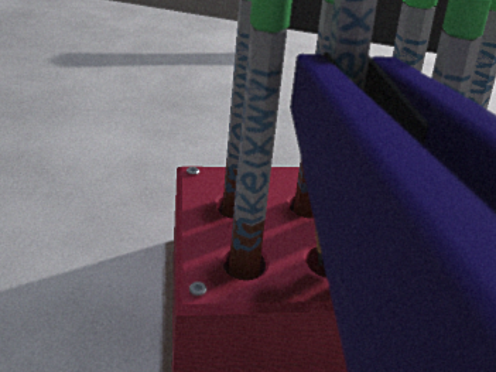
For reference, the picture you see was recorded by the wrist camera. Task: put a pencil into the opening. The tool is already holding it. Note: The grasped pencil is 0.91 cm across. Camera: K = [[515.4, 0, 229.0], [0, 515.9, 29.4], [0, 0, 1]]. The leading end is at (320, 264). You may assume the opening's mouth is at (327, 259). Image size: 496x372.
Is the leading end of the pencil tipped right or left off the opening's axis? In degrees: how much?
2 degrees right

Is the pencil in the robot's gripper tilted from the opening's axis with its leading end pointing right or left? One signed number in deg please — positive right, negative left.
+2

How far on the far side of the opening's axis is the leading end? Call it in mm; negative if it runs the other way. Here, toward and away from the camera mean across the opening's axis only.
-8.5
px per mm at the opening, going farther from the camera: 2.5
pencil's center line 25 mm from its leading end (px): (330, 185)
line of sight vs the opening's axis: 48 degrees
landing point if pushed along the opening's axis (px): (317, 280)
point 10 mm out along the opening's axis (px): (332, 231)

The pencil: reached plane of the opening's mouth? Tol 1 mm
no
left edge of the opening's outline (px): (306, 254)
